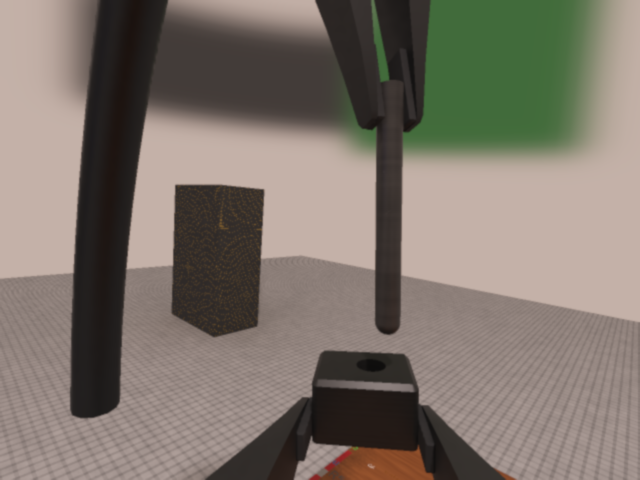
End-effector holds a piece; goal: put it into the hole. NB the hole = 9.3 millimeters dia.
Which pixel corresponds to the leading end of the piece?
(387, 333)
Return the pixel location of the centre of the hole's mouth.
(371, 365)
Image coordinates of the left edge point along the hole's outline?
(356, 364)
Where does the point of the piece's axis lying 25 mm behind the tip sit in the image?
(388, 252)
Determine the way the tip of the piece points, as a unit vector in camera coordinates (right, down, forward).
[0.01, 1.00, 0.08]
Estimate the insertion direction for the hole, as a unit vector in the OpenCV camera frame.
[0.01, 1.00, 0.08]
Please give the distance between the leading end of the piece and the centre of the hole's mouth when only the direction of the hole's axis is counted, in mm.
11.5
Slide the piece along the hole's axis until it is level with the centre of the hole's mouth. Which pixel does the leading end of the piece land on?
(387, 370)
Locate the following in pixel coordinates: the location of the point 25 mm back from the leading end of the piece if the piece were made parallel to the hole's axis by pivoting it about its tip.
(388, 252)
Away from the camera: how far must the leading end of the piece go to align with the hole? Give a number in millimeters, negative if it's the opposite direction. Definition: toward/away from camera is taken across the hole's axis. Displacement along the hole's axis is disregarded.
3.0
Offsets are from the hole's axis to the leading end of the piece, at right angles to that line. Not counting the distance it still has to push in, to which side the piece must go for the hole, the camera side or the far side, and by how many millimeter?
To the far side, 3.0 mm.
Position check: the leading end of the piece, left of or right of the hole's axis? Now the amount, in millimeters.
5.0 mm right
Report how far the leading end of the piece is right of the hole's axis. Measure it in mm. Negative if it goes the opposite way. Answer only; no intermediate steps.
5.0
